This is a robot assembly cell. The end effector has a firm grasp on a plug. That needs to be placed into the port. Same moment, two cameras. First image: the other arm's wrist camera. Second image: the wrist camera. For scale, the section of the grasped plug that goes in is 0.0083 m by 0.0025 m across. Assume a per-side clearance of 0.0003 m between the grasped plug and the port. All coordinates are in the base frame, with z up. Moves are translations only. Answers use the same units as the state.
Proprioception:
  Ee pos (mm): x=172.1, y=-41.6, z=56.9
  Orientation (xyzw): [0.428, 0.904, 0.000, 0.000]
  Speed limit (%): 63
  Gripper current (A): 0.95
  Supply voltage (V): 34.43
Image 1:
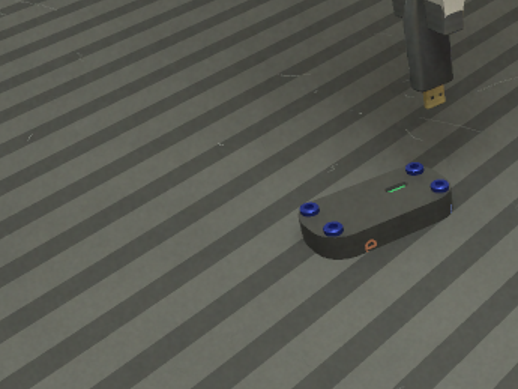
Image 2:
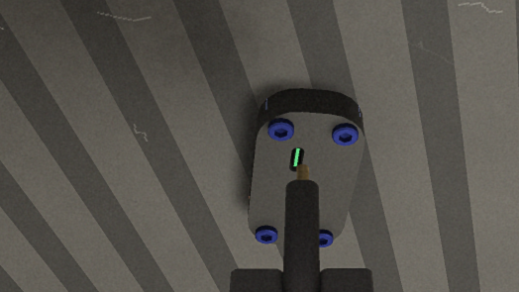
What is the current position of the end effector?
x=172.1, y=-41.6, z=56.9
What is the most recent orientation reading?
[0.428, 0.904, 0.000, 0.000]
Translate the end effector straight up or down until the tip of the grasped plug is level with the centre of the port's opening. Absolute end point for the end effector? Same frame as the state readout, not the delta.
x=172.1, y=-41.6, z=34.3
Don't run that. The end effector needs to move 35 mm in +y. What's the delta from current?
x=0.0, y=35.0, z=0.0
